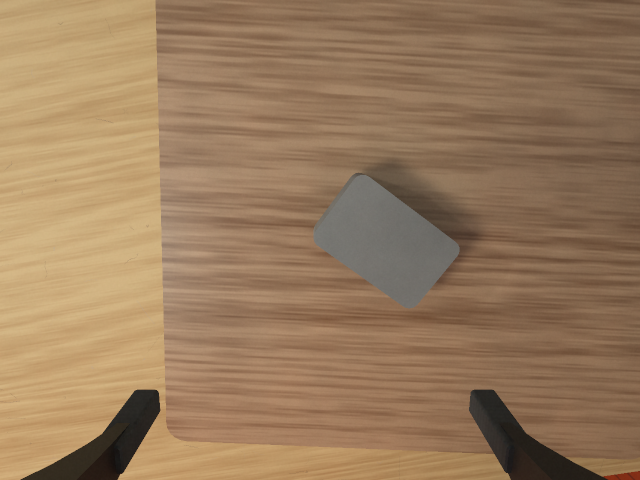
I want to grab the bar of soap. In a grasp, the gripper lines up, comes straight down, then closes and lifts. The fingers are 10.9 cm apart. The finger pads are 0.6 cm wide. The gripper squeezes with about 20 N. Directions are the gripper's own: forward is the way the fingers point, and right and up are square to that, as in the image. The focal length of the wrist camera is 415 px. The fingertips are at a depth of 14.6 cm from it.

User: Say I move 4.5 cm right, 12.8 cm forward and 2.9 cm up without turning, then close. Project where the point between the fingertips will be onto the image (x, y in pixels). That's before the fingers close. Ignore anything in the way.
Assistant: (386, 242)

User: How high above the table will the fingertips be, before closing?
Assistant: 2.2 cm

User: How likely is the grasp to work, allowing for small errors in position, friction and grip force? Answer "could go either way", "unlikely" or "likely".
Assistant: could go either way
